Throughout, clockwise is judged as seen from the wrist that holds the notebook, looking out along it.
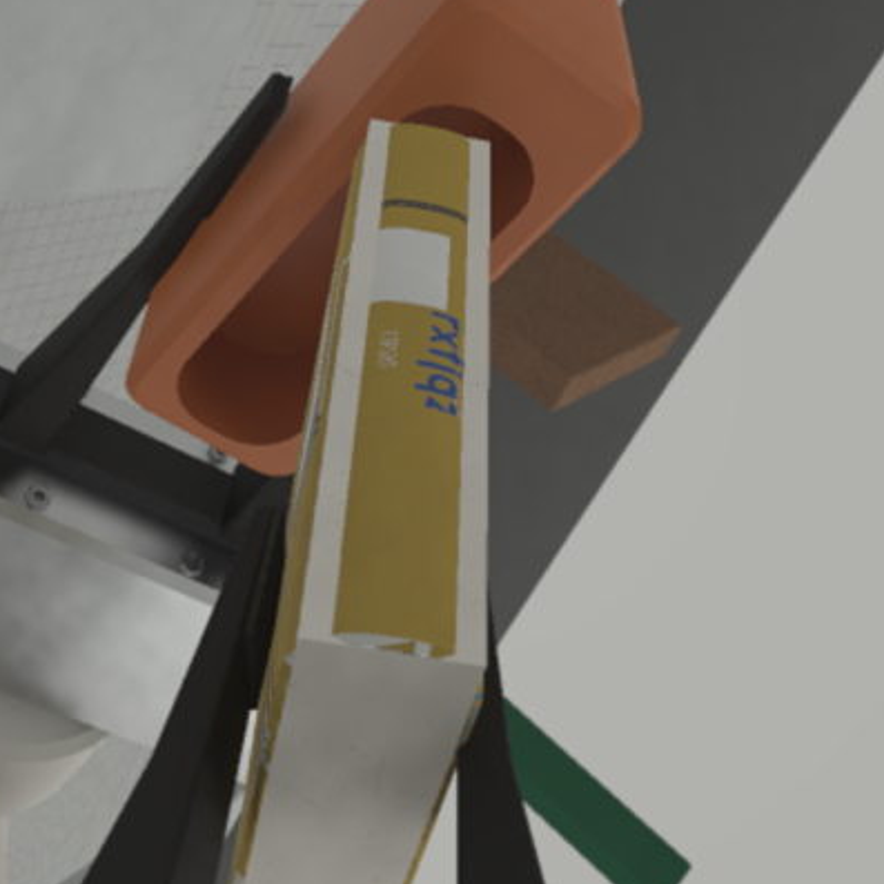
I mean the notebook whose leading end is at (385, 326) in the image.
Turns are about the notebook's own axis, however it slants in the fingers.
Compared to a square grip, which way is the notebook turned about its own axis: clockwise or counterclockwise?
Clockwise
